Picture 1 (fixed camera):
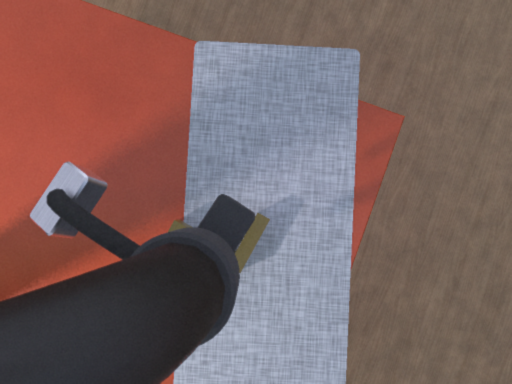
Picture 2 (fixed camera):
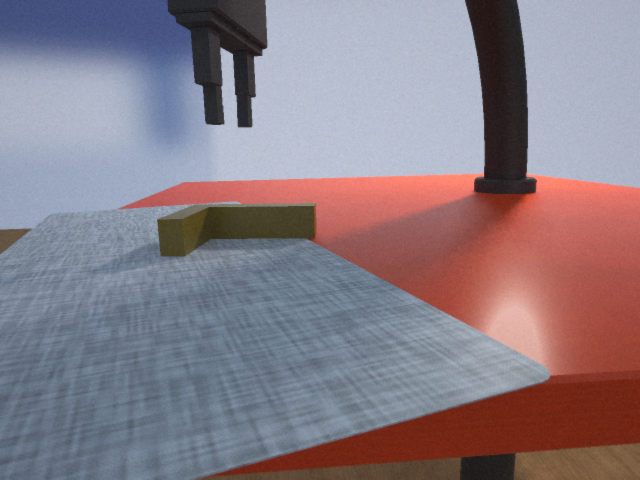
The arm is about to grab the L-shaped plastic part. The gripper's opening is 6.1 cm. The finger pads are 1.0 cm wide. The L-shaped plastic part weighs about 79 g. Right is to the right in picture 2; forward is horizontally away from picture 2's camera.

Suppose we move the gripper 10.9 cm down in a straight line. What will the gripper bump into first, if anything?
The table
